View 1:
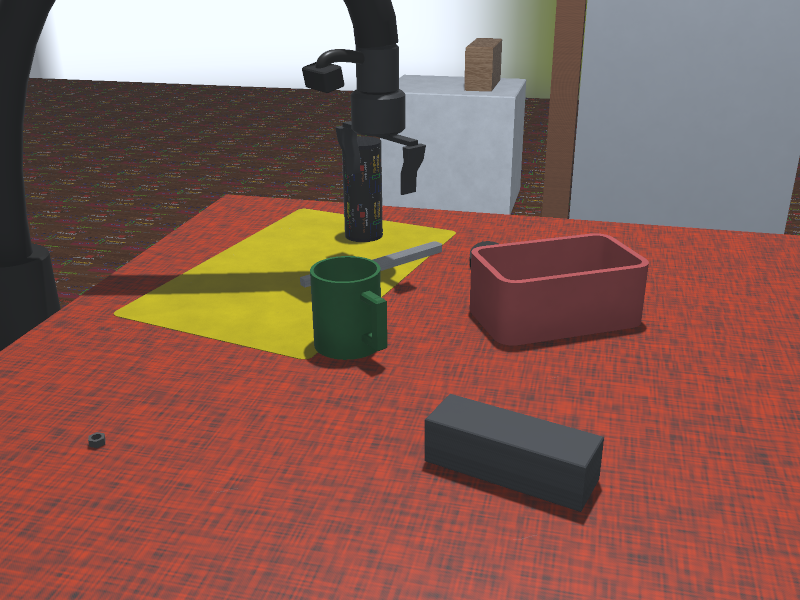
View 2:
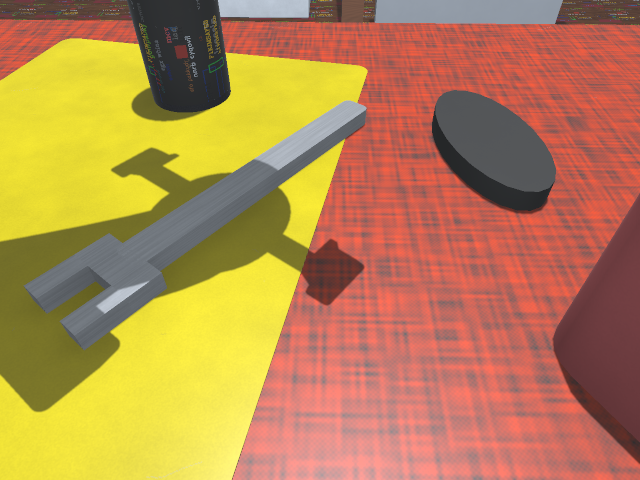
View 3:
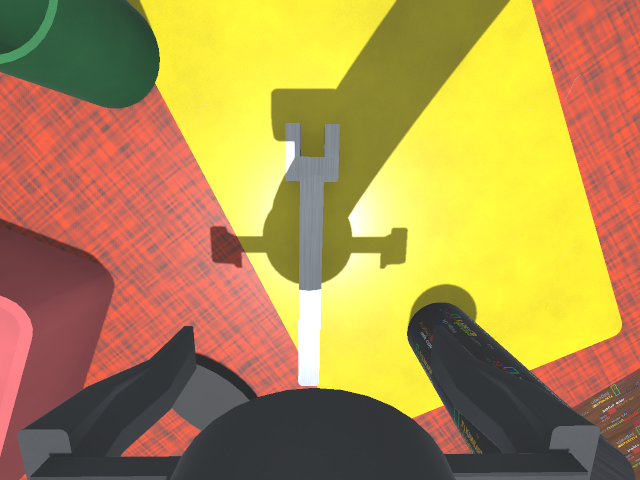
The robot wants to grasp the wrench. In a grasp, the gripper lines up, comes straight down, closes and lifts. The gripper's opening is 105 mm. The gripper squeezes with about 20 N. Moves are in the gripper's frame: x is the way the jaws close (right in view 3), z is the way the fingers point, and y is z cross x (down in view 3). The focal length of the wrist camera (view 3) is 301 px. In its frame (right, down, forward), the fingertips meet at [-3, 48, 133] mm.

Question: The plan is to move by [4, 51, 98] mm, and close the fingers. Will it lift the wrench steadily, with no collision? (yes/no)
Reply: no

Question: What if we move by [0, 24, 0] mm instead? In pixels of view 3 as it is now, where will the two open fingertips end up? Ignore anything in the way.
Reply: [198, 395] and [427, 393]

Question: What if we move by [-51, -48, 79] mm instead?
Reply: [158, 217] and [316, 218]

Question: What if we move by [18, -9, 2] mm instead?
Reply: [235, 327] and [470, 327]

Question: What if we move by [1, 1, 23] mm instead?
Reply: [213, 324] and [416, 324]

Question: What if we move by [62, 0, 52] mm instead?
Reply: [330, 300] and [499, 301]

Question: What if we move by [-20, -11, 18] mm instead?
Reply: [167, 306] and [380, 306]

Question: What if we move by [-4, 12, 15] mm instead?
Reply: [199, 353] and [410, 353]
